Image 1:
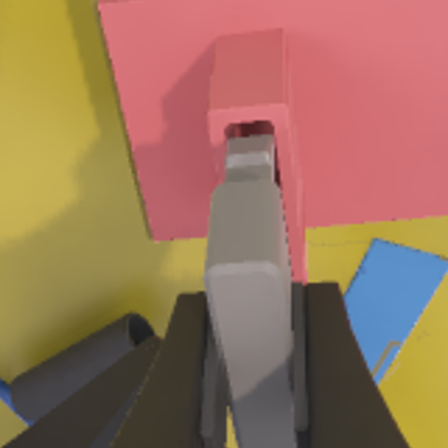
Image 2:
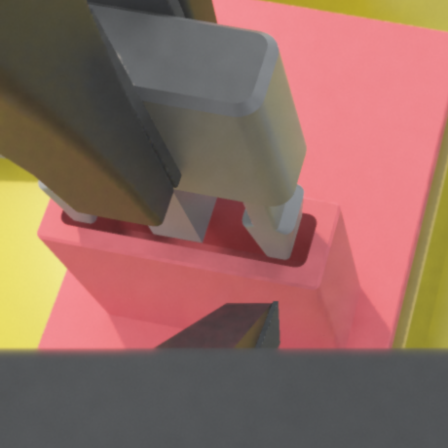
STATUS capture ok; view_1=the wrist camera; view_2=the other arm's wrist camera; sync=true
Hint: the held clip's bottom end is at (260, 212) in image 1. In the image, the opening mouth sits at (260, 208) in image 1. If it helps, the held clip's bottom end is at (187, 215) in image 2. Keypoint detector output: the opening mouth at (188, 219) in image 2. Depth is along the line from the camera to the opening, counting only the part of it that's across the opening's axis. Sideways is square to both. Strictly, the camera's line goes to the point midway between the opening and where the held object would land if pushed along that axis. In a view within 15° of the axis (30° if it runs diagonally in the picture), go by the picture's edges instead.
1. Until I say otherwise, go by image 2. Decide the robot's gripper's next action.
It's lined up and straight, so slide it straight in.

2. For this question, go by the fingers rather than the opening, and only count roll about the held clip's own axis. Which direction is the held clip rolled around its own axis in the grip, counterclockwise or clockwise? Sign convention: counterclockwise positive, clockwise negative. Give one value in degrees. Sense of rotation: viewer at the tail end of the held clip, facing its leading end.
0

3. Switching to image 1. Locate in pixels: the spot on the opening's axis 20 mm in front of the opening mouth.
(259, 278)

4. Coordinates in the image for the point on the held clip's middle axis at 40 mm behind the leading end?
(257, 371)

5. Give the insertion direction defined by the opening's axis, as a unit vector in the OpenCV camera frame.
[0.07, -0.62, 0.78]

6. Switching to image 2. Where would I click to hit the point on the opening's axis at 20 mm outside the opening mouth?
(146, 146)

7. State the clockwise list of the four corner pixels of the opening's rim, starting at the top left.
(77, 171), (319, 215), (304, 269), (57, 223)

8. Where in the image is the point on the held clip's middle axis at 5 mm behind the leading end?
(177, 198)

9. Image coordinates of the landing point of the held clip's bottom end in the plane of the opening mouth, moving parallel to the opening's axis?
(189, 219)

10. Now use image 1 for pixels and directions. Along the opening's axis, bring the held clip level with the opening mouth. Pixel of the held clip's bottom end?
(260, 208)
